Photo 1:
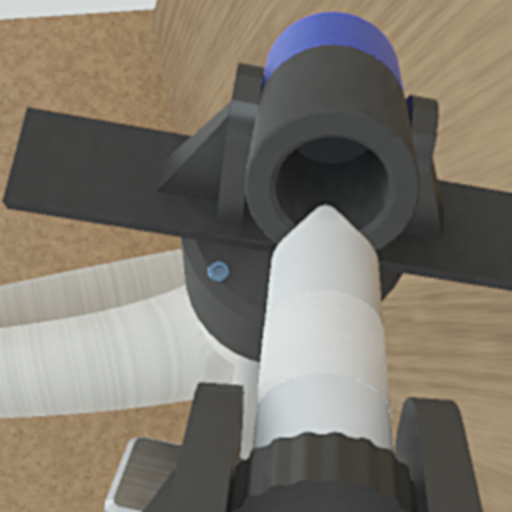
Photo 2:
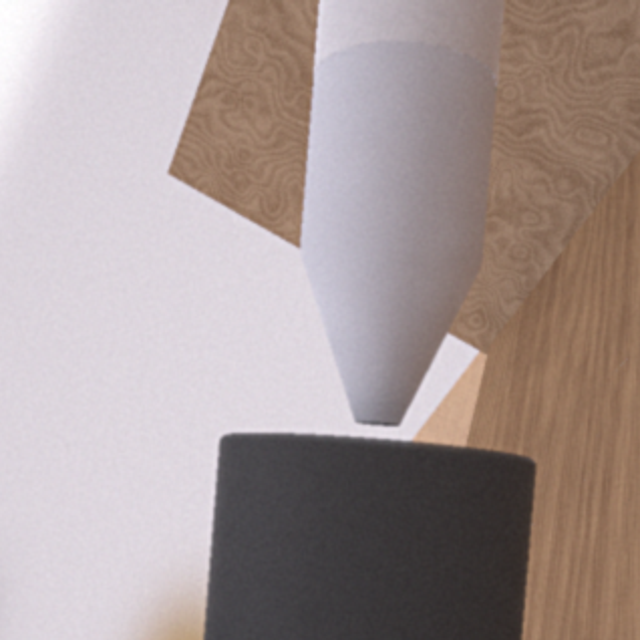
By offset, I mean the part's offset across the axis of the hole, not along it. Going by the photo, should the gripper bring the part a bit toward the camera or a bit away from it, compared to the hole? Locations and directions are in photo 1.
A bit toward the camera, 3.4 mm.
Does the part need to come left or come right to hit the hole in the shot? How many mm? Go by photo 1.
Right, 1.0 mm
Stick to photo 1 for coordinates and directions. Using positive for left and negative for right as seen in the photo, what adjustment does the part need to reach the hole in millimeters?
-1.0 mm
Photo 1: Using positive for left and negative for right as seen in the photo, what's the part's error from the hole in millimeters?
+1.0 mm
